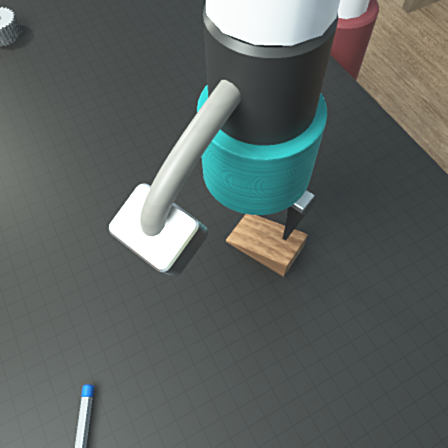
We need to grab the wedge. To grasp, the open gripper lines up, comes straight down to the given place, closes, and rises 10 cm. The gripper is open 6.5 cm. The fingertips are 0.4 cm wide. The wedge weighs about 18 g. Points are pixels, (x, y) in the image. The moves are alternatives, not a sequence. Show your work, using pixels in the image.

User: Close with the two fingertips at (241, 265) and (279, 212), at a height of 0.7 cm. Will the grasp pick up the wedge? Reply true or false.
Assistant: Way in: clear.
The fingers overlap it by 0.6 cm from their tips.
Width at the pads: 3.5 cm
Once gripped, the pads press on it head-on.
Weight: about 18 g
Center of mass: (272, 244), 1.2 cm horizontally from the middle of where it's gripped
The pads can hold that.
Answer: true

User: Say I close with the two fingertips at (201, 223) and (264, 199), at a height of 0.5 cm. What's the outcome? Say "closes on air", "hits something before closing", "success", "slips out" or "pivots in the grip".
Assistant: Way in: clear.
Between the pads: nothing. They close 0.9 cm to the side of it.
Answer: closes on air
